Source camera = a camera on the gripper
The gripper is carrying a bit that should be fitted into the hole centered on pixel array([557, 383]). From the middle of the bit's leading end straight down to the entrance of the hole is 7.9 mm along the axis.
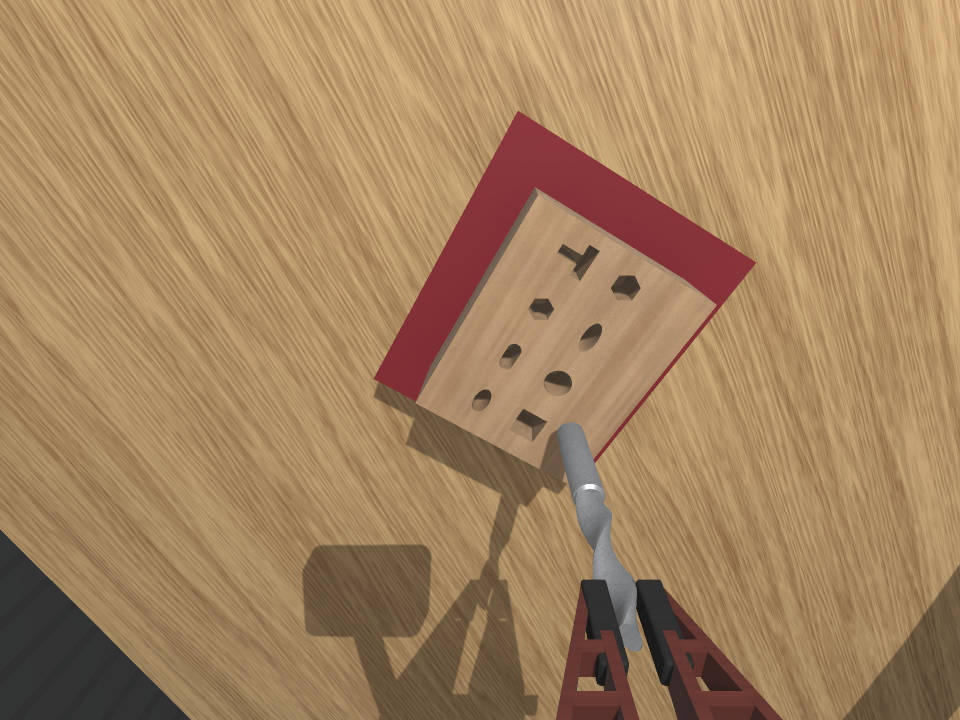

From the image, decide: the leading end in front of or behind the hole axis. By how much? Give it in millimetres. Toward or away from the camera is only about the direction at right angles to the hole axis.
19 mm behind
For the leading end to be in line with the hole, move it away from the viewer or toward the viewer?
Toward
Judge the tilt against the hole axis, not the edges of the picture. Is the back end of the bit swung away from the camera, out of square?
Yes
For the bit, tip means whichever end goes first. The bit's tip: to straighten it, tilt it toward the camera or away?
Away, by 2°.
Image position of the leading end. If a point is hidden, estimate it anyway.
[569, 432]
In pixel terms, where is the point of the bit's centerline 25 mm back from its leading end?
[580, 469]
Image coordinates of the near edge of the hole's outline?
[555, 370]
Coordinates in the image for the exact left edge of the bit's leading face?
[558, 434]
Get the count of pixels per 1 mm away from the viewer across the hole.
2.2
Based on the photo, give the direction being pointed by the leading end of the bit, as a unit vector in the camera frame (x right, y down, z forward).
[0.00, -0.41, 0.91]
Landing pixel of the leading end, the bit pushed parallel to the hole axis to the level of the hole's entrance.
[567, 422]
